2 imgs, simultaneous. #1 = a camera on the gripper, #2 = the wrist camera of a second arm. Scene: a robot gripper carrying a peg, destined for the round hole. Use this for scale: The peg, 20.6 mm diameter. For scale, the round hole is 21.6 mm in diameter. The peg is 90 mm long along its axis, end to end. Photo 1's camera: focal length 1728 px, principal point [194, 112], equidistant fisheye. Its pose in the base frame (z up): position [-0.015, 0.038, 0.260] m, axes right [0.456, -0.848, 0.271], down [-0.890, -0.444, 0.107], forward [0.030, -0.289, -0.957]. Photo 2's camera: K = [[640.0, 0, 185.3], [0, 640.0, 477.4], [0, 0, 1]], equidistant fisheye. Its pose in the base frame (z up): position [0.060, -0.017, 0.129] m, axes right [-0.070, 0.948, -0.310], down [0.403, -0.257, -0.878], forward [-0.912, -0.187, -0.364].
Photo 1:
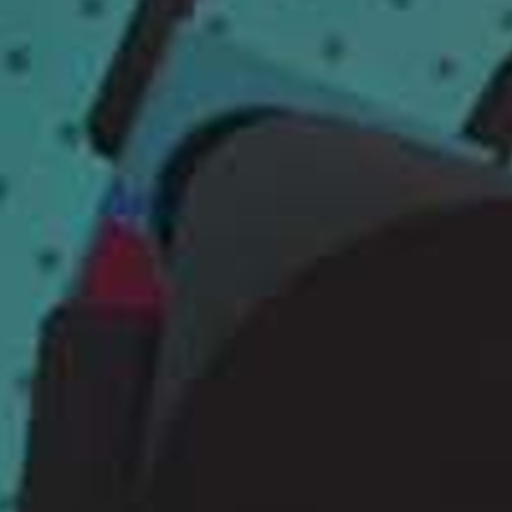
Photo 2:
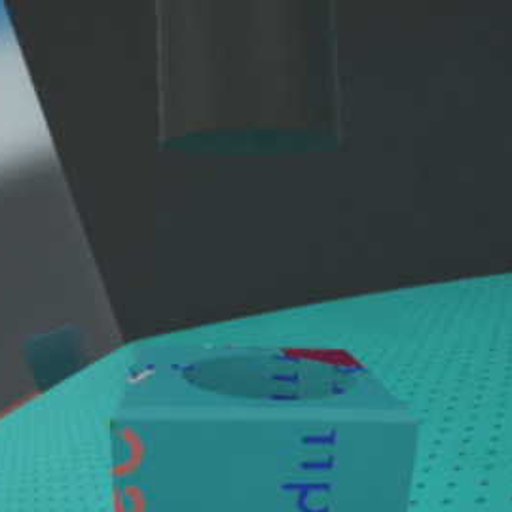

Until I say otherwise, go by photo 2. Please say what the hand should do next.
Tilt the peg's back end 3 degrees toward the viewer, pivoting on its tip. Move the peg 2.8 mm to the right. Then slide it straight in.
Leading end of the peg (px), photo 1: [307, 243]
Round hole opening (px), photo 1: [261, 219]
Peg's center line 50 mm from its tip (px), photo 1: [371, 346]
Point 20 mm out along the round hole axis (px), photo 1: [269, 226]
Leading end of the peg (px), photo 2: [250, 143]
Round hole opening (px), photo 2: [269, 374]
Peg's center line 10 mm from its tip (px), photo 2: [247, 63]
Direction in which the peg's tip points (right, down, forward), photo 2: [0.03, 0.93, 0.35]
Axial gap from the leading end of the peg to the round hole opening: 28.0 mm
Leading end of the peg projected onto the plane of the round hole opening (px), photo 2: [246, 374]
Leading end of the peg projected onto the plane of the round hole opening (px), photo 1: [289, 232]
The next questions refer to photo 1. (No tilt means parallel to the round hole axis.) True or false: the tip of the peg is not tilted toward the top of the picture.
False
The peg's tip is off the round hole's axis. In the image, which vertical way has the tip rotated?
Up
